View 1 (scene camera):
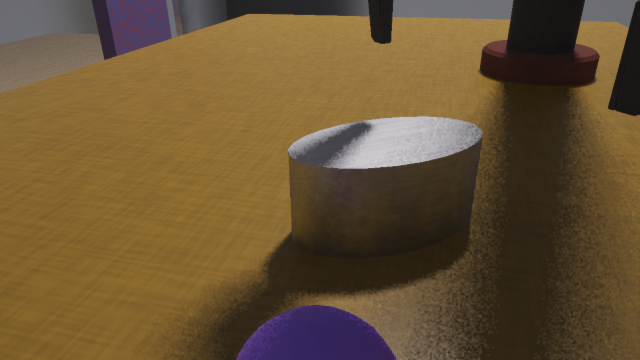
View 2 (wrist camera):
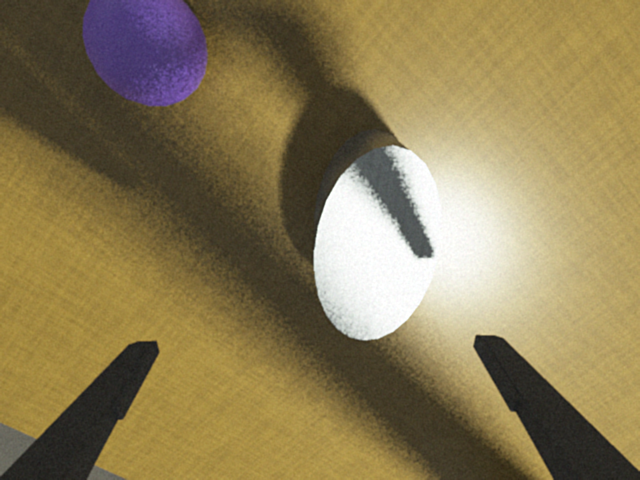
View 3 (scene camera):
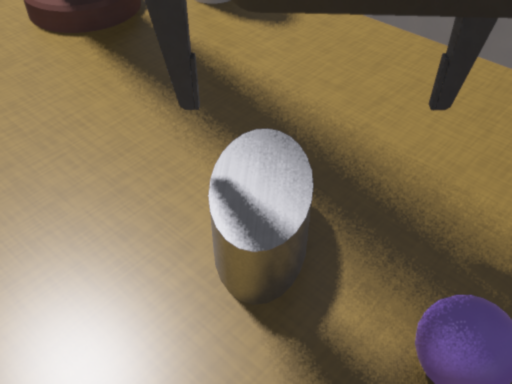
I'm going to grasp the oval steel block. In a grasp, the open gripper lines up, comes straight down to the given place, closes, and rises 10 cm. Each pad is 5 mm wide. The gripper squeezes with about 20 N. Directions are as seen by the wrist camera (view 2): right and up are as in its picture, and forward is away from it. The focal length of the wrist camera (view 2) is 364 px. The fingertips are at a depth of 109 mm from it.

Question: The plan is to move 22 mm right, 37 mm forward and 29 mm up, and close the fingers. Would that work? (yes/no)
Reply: yes

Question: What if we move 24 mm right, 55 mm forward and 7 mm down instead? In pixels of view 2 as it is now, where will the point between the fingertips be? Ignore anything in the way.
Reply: [371, 322]

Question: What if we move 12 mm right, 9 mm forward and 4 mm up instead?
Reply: [355, 322]

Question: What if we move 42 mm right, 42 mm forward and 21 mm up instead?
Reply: [420, 263]
